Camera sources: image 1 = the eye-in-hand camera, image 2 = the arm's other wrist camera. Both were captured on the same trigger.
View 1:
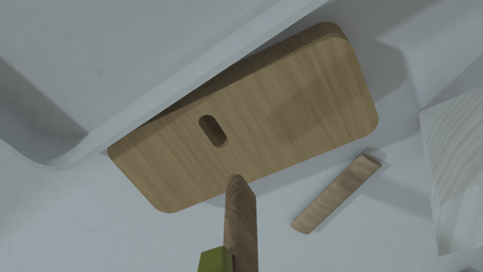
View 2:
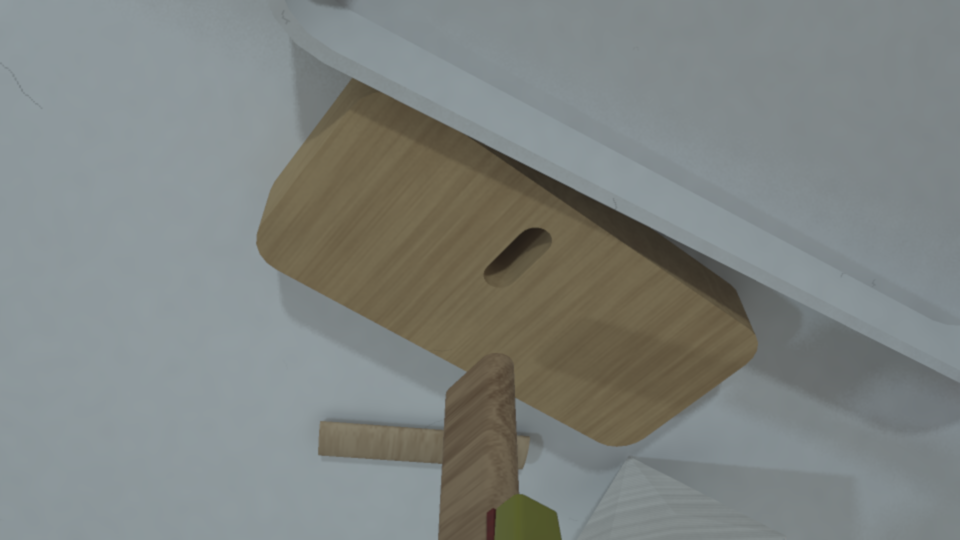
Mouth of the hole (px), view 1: [213, 131]
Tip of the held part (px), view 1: [241, 189]
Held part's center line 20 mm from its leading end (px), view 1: [241, 234]
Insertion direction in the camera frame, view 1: [-0.03, -0.58, 0.81]
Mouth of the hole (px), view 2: [517, 258]
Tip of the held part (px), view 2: [479, 381]
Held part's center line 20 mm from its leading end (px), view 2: [478, 470]
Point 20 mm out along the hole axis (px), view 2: [525, 332]
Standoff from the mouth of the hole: 17.6 mm
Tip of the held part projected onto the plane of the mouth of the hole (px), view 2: [476, 315]
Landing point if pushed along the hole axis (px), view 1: [239, 158]
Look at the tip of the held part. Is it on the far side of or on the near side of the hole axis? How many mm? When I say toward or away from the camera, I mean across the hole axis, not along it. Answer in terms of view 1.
12.6 mm to the far side
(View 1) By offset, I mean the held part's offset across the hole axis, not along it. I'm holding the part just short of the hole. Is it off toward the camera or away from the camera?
It's off away from the camera.
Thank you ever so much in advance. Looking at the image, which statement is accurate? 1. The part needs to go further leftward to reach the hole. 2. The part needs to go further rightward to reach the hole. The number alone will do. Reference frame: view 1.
1
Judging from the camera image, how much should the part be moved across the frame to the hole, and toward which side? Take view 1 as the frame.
9.6 mm toward the left
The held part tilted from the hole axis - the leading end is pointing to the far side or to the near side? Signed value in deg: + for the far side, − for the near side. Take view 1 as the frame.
-1
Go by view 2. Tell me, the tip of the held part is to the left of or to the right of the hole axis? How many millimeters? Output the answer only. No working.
8.6 mm left
